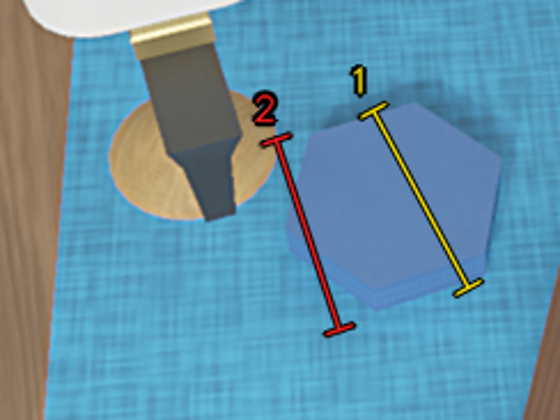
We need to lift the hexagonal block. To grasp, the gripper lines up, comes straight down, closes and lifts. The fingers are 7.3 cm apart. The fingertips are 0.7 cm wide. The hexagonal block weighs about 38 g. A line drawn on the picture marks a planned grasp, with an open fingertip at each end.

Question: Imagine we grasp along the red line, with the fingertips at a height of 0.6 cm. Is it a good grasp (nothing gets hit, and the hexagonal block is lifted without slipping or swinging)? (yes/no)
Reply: no
